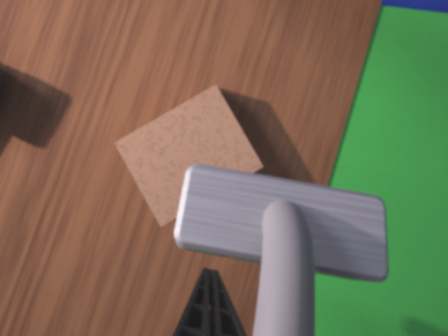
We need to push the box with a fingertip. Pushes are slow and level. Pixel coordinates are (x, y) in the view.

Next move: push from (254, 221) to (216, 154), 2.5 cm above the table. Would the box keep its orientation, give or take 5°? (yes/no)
no
